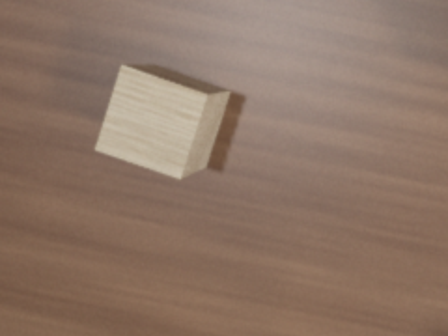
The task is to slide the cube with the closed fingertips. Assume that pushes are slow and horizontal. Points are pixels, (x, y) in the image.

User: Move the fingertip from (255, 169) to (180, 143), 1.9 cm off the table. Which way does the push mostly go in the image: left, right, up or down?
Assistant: left

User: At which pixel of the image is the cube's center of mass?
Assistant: (166, 118)

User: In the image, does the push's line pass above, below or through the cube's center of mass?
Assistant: Below it

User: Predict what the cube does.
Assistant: It slides, and turns clockwise by about 20° (seen from above).
